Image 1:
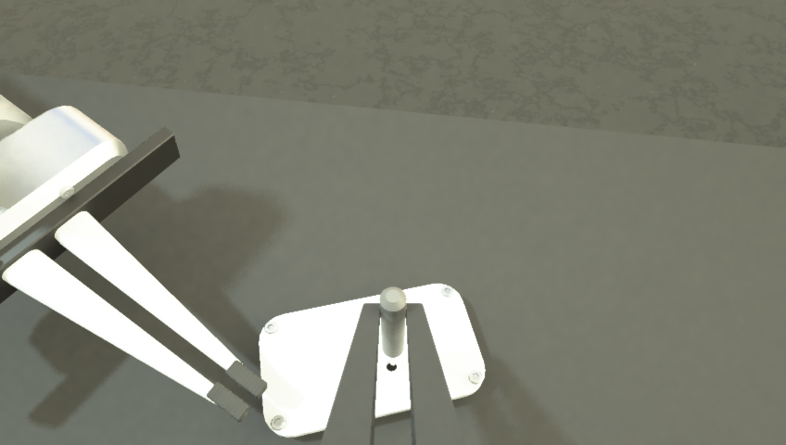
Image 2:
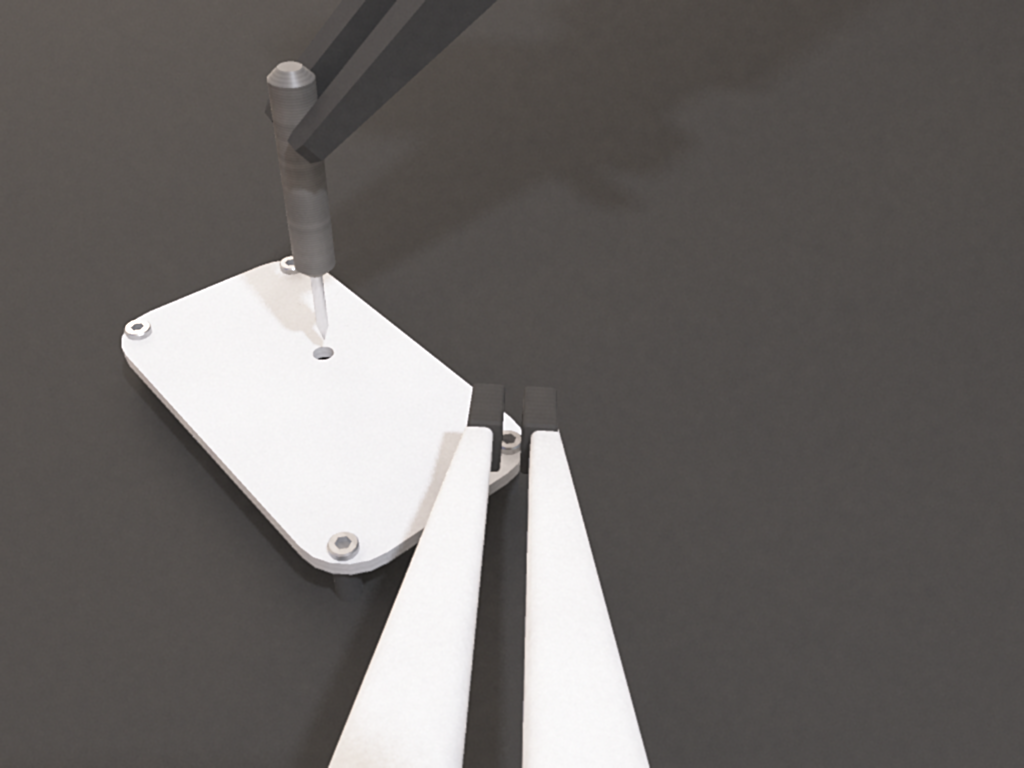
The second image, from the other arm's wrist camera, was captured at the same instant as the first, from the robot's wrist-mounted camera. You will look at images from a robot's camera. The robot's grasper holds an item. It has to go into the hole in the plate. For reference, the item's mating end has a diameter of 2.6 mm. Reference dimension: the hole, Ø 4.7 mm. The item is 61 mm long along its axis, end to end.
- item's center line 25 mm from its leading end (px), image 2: [311, 241]
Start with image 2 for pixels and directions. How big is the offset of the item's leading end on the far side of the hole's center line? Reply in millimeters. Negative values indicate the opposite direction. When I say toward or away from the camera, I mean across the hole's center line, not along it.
0.8
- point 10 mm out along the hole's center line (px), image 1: [391, 357]
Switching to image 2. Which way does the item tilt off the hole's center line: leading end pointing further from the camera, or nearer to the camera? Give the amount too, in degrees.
0°
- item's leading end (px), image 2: [324, 339]
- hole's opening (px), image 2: [323, 353]
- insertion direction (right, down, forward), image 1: [0.00, 0.59, 0.81]
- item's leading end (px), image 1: [393, 365]
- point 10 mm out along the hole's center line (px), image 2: [318, 316]
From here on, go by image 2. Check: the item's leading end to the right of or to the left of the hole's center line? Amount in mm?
0.6 mm right
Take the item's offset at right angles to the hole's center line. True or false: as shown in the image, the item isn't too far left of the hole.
True
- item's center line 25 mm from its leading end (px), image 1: [393, 341]
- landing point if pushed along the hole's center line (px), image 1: [393, 367]
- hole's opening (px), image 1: [391, 365]
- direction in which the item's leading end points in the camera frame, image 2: [-0.04, 0.74, 0.67]
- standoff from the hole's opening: 3.2 mm
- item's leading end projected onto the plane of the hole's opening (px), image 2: [325, 350]
